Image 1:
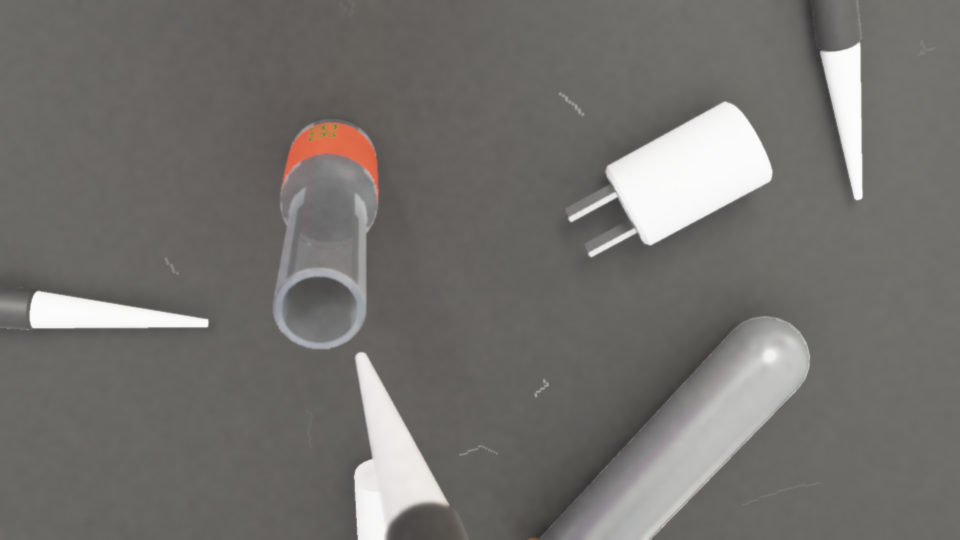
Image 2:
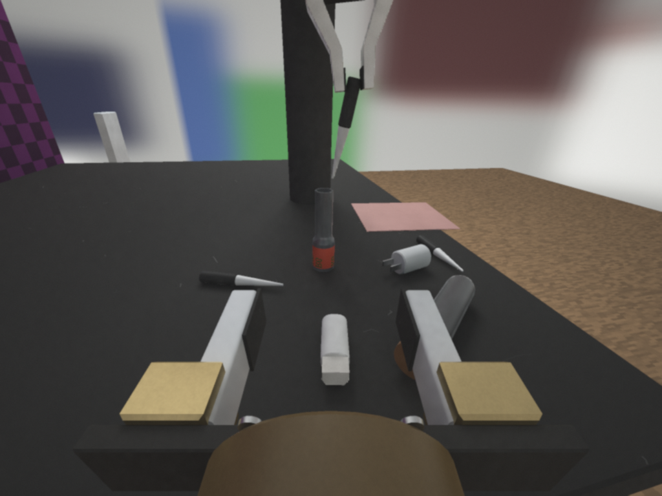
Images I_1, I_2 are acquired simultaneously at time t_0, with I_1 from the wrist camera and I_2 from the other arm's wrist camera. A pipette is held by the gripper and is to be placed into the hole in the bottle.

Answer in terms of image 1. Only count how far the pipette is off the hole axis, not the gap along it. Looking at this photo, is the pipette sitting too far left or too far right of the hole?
It's sitting too far right.
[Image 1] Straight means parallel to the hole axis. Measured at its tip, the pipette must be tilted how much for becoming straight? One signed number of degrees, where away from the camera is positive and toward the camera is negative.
+2°
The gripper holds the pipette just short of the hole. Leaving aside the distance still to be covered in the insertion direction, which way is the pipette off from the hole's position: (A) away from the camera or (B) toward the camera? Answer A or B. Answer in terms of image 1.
A
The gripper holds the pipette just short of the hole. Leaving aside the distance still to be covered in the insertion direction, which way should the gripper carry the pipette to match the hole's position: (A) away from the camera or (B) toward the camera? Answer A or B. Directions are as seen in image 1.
B
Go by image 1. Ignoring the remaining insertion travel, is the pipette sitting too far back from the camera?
Yes.
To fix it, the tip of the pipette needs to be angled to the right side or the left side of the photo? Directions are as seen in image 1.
It needs to be angled to the right side.
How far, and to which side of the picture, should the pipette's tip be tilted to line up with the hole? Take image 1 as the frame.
11° to the right
